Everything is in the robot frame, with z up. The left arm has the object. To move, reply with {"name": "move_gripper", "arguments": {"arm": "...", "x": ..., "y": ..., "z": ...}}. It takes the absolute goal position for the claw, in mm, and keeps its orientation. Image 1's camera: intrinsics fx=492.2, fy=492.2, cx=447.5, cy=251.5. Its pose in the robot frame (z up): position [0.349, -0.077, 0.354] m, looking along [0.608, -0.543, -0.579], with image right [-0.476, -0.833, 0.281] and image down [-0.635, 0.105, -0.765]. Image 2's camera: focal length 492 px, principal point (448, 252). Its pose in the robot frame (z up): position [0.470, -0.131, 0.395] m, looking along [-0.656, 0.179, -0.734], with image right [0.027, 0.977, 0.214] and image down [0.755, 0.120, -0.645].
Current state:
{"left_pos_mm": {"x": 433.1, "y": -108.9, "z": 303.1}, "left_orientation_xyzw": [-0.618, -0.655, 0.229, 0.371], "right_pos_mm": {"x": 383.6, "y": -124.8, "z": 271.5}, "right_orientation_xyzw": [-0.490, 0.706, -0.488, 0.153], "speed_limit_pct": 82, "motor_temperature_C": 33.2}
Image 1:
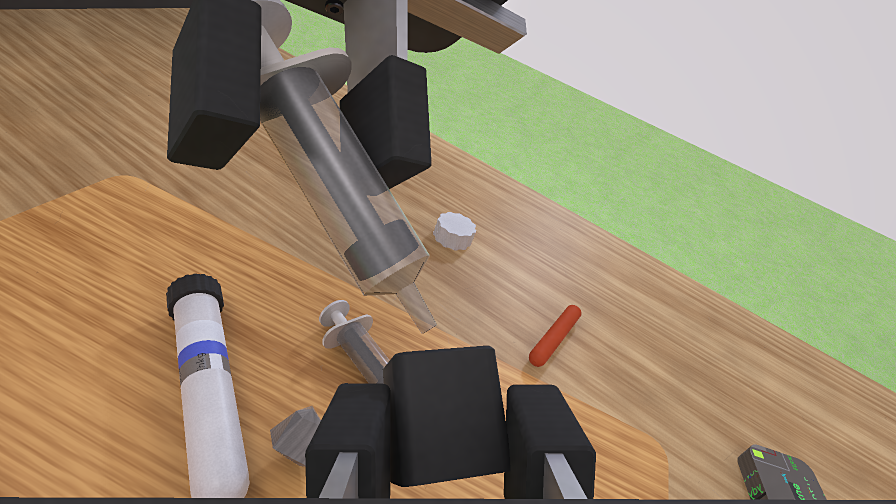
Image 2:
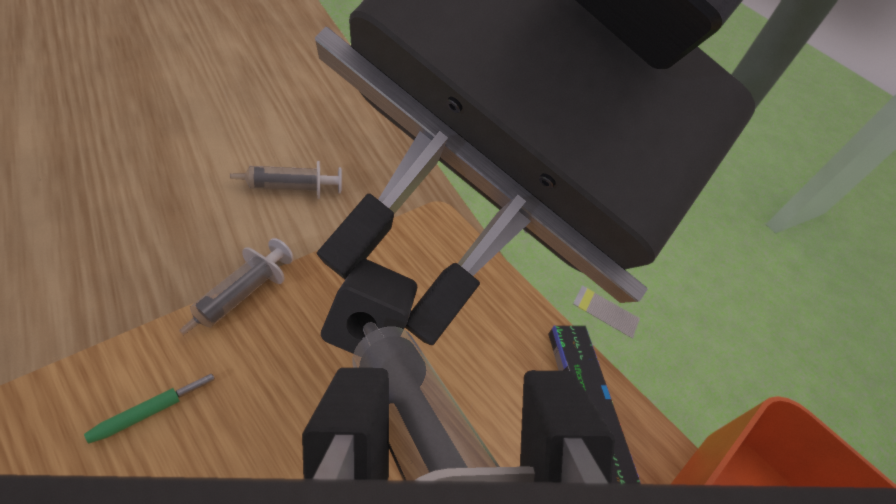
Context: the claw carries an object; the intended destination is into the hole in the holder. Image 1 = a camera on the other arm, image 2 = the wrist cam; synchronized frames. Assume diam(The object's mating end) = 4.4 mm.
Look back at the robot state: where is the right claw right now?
{"x": 383.6, "y": -124.8, "z": 271.5}
